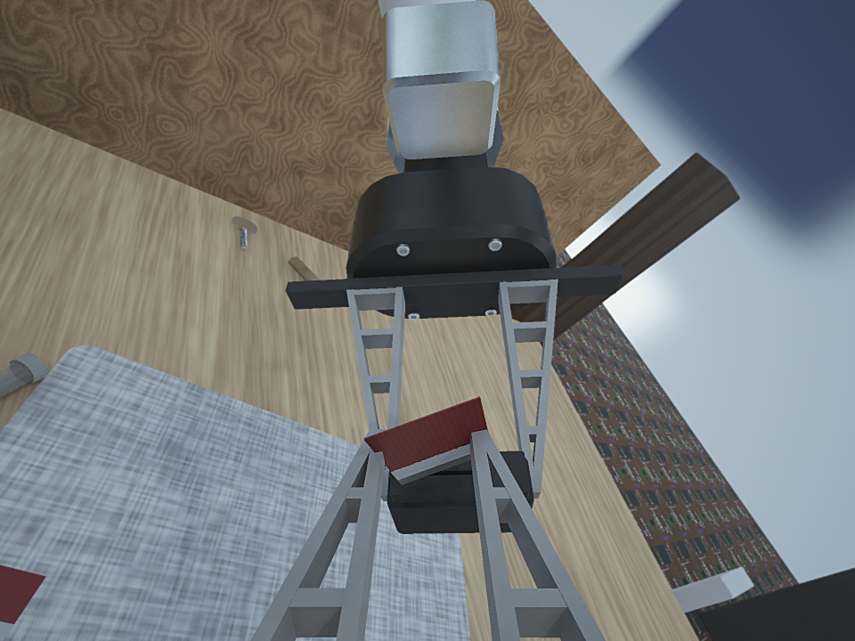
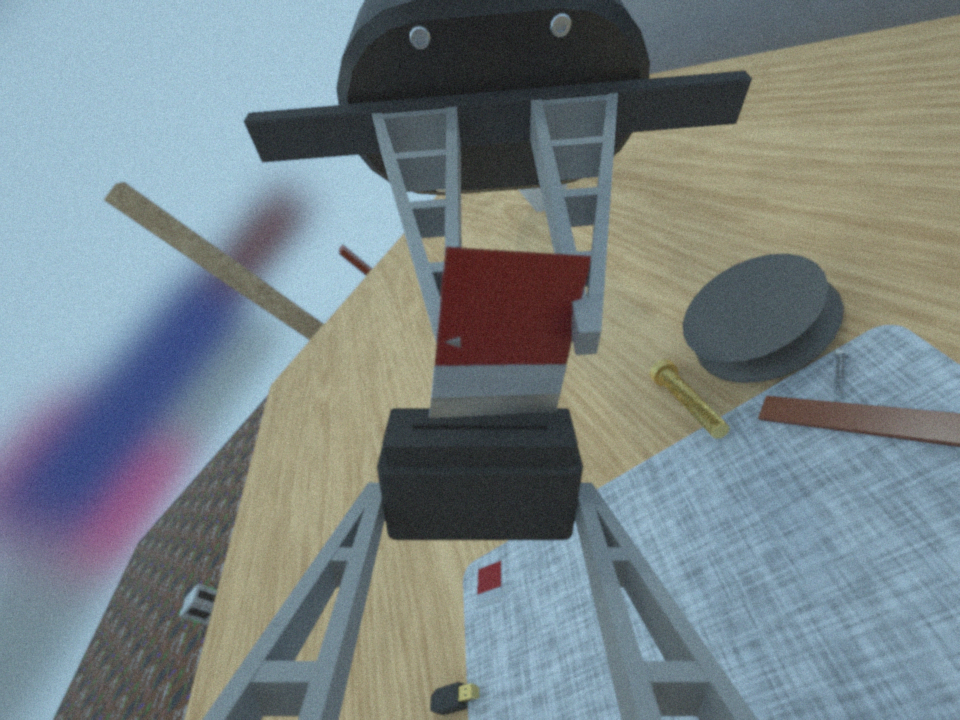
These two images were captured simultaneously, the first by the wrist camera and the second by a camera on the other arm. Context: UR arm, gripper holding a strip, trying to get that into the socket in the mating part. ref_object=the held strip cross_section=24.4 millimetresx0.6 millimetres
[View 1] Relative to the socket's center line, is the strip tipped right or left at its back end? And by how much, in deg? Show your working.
Leading end at [447, 467]
20 mm back along its center line: [431, 437]
If it were straight, that would be at [443, 425]
The difference has a component of 12.1 px left
At about 4.62 px/mm, that's 12.1 / 4.62 = 2.6 mm
Its back end leans asin(2.6 / 20) = 7° that way, so its leading end points right
Answer: left, 7°
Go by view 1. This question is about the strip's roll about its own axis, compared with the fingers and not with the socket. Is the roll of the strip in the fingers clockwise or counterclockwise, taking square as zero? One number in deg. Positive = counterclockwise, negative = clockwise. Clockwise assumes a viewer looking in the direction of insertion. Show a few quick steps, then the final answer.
Across its leading end, its midline runs from [403, 483] to [490, 451]
Square in the fingers, that would run from [401, 470] to [493, 464]
So it's rolled about 16° counterclockwise
Answer: 16
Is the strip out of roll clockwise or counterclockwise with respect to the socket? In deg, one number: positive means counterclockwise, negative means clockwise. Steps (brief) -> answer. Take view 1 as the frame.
Across its leading end, its midline runs from [403, 483] to [490, 451]
Matched to the socket, that would run from [401, 470] to [493, 463]
So it's rolled about 16° counterclockwise
Answer: 16
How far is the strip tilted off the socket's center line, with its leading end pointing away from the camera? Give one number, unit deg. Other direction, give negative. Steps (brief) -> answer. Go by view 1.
Leading end at [447, 467]
20 mm back along its center line: [431, 437]
If it were straight, that would be at [443, 425]
The difference has a component of 9.7 px toward the camera
At about 4.14 px/mm, that's 9.7 / 4.14 = 2.3 mm
Its back end leans asin(2.3 / 20) = 7° that way, so its leading end points away from the camera
Answer: 7
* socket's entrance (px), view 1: [458, 472]
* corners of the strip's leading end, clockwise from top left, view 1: [402, 482], [490, 450], [491, 452], [403, 484]
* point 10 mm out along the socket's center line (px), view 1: [457, 453]
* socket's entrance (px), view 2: [479, 426]
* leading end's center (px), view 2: [495, 413]
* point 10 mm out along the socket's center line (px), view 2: [479, 382]
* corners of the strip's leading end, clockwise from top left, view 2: [431, 415], [552, 410], [554, 411], [432, 417]
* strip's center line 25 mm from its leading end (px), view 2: [517, 281]
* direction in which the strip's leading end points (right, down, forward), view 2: [-0.13, 0.90, 0.42]
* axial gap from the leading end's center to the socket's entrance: 2.9 mm
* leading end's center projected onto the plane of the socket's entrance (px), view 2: [495, 426]
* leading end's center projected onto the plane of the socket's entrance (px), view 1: [447, 472]
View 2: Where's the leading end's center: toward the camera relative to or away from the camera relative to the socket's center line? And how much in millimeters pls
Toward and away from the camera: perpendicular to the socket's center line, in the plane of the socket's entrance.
away, 0.1 mm
